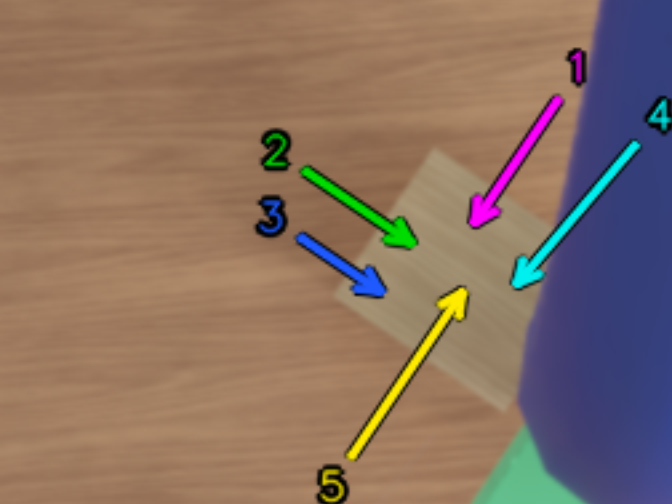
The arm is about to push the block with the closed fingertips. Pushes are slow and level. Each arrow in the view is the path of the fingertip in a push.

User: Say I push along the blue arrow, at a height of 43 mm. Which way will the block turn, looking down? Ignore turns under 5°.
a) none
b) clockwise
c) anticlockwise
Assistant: c
